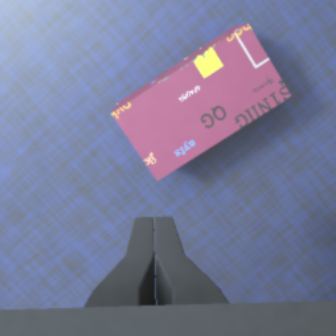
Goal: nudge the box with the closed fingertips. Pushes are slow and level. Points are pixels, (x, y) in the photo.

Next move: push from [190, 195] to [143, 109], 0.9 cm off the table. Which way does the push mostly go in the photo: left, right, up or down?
up

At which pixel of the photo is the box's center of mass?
[197, 100]

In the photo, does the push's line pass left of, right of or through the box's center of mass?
Left of it

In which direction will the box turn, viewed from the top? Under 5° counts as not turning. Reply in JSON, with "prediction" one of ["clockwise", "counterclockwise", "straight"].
{"prediction": "clockwise"}
